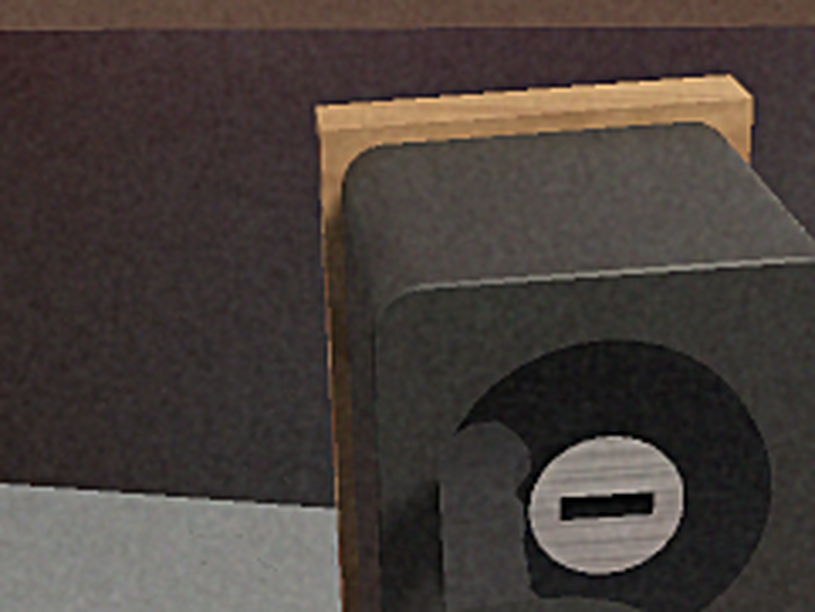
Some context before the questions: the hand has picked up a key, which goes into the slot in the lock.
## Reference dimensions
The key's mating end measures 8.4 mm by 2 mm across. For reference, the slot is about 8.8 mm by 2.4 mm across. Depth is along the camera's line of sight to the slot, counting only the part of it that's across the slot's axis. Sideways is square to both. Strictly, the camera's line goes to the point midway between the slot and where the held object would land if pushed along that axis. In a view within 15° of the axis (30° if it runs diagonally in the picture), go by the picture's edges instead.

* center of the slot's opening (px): (606, 506)
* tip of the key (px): (484, 433)
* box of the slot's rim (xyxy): [559, 491, 654, 520]
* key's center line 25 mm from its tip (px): (500, 584)
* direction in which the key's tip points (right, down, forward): [0.08, -0.51, 0.85]
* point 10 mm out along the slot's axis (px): (627, 557)
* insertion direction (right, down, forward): [0.00, -0.48, 0.88]
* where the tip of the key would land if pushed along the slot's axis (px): (477, 407)
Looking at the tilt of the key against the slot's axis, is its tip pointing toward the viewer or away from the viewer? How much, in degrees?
toward, 1°
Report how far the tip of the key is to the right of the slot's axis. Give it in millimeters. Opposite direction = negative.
-8
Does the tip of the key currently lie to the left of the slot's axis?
yes
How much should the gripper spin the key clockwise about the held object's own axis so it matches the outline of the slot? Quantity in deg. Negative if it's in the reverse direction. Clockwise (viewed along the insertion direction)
8
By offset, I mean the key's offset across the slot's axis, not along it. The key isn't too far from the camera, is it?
No, it isn't.
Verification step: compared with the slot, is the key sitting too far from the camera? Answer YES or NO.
NO
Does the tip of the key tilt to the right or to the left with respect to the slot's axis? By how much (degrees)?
right, 5°
